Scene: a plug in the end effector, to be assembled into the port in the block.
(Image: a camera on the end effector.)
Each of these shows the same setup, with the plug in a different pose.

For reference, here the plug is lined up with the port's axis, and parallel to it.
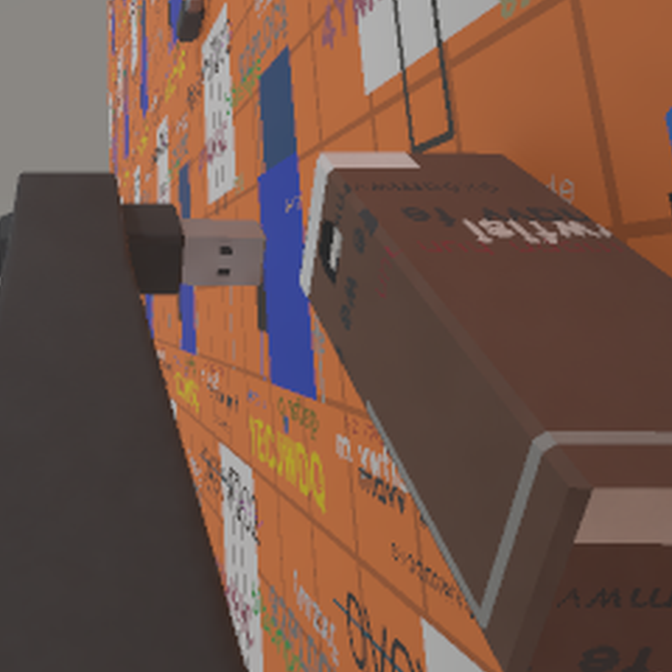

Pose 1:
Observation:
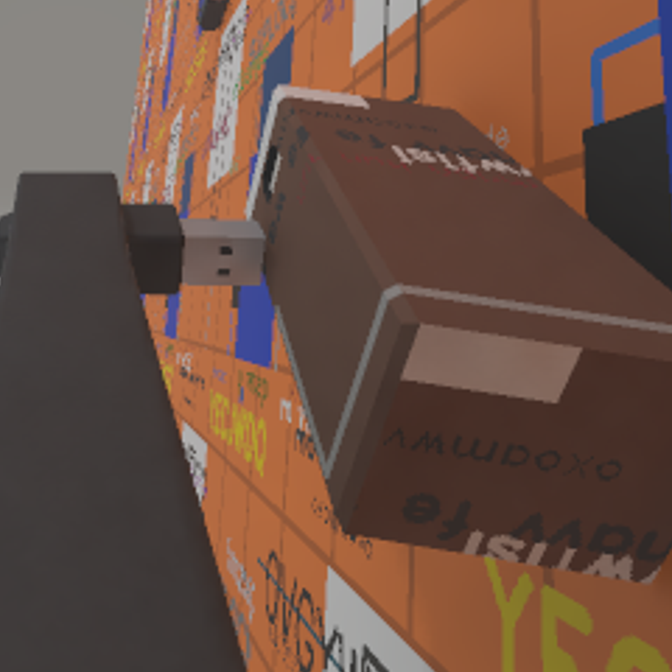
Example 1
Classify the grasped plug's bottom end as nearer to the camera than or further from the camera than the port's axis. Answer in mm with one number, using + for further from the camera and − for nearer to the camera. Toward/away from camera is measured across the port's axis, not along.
-3.6
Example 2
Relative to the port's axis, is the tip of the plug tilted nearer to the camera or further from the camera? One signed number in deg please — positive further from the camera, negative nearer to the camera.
2
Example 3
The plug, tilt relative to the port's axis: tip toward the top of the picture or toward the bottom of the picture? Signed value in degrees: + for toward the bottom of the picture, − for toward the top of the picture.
-8
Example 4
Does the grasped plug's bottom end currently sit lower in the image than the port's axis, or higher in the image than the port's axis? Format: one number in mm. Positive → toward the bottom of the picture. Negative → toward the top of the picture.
11.7
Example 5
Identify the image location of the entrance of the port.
x=270, y=171
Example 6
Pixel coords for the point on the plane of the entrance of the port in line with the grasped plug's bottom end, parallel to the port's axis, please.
x=267, y=249

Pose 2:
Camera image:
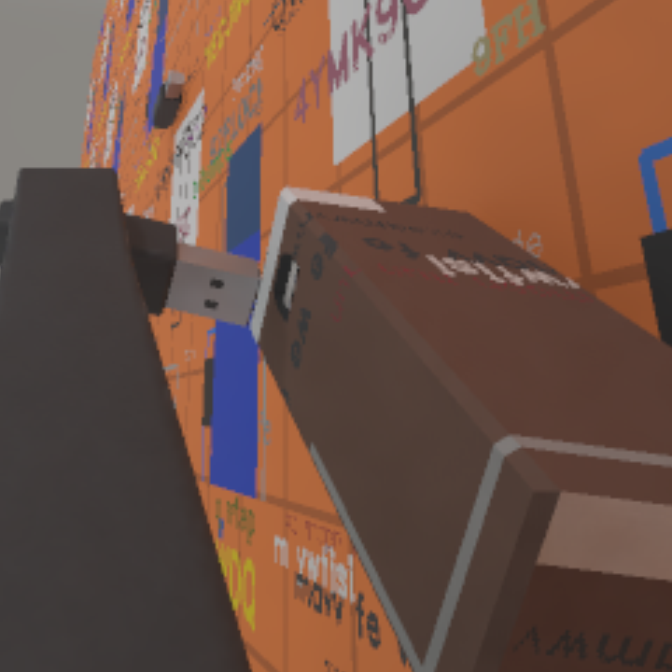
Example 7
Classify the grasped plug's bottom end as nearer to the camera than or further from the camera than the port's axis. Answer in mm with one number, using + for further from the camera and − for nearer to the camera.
3.6
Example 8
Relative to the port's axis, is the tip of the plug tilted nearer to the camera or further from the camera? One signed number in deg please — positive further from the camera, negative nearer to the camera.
-7
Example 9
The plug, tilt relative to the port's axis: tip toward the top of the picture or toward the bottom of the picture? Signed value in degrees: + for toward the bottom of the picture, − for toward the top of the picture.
5
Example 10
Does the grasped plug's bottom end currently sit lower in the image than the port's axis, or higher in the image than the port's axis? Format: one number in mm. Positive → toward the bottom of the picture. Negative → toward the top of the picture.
1.4
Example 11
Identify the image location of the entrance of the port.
x=284, y=283
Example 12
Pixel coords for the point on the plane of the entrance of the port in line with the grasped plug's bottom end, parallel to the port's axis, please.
x=275, y=292
